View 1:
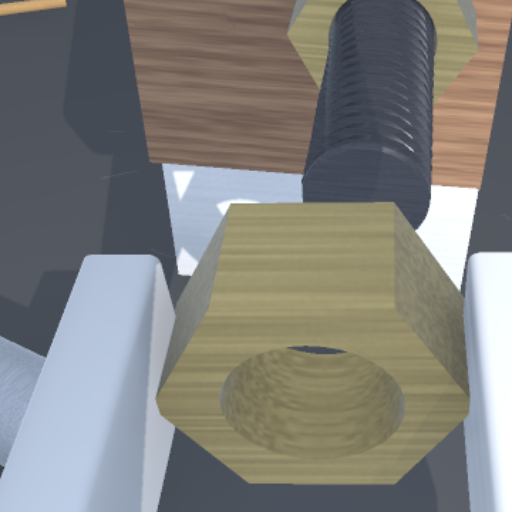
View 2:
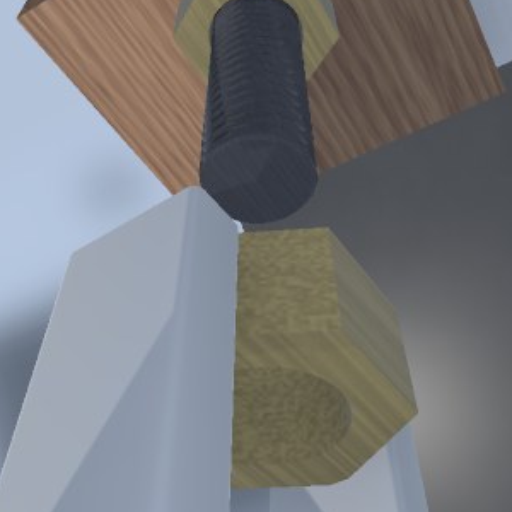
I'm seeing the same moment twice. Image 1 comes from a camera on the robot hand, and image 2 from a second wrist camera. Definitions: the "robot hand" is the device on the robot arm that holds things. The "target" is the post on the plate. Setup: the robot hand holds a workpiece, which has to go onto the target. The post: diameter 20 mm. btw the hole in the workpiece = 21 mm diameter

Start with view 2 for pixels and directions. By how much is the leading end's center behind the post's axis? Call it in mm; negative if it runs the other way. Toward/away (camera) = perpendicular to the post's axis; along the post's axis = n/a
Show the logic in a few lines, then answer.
View 2: leading end at [264, 314], post at [257, 183]
View 1: leading end at [321, 300], post at [365, 200]
Let g be the gap along the axis, d the offset away from view 2's camera, and s the offset to the right in view 2
s ≈ 0.7 mm
In view 2 it looks 18.6 mm out along the axis: 0.65 g + 0.76 d = 18.6
In view 1 it looks 13.1 mm out along the axis: 0.61 g - 0.37 d + 0.71 s = 13.1
Solving: g = 23.4 mm, d = 4.5 mm
So: 4.5
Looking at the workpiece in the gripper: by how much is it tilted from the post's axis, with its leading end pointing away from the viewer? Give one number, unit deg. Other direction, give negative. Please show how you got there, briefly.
If it were straight, the workpiece would be seen about 51° from end-on
It's seen about 49° from end-on
Its rear end leans 51 - 49 = 2° toward the viewer, so its leading end points away from the viewer
So: 2
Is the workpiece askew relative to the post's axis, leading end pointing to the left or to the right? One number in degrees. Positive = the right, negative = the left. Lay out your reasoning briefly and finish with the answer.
Leading end at [264, 314]
10 mm back along its center line: [265, 372]
If it were straight, that would be at [265, 374]
The difference has a component of 0.4 px to the left
At about 7.64 px/mm, that's 0.4 / 7.64 = 0.1 mm
Its rear end leans asin(0.1 / 10) = 1° that way, so its leading end points to the right
So: 1
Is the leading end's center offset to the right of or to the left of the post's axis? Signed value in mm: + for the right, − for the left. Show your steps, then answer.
Leading end at [264, 314], post at [257, 183]
Gap along the axis ≈ 23.5 mm
Pushed straight on, it lands at [262, 203]
Its miss has a component of 4.1 px to the right
Scale that way ≈ 5.99 px/mm
Offset = 4.1 / 5.99 = 0.7 mm
So: 0.7
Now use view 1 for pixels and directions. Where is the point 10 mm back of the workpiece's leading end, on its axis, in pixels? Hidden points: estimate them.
[316, 360]
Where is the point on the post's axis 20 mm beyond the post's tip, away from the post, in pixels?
[355, 293]
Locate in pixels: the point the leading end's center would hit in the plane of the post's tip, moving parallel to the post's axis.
[337, 190]
